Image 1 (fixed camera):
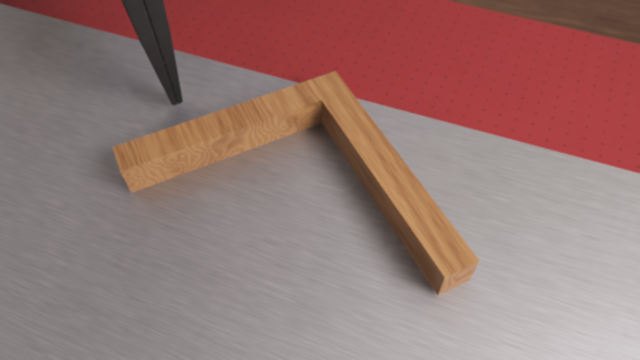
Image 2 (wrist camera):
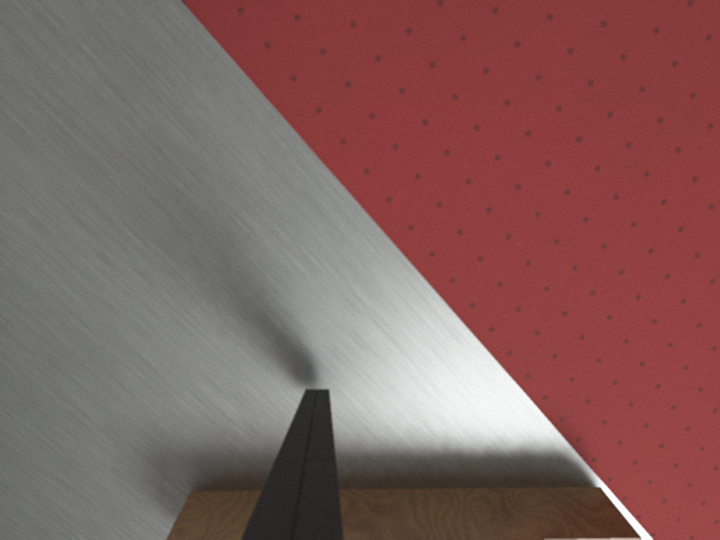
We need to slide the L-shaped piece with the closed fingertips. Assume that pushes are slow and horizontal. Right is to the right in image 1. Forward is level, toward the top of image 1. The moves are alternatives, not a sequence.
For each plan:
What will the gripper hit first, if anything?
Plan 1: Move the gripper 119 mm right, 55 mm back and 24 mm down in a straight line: The table
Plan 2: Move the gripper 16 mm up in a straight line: Nothing
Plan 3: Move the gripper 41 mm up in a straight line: Nothing
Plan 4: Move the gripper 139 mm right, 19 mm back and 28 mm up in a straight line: The L-shaped piece
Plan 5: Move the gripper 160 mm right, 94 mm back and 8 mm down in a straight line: The L-shaped piece
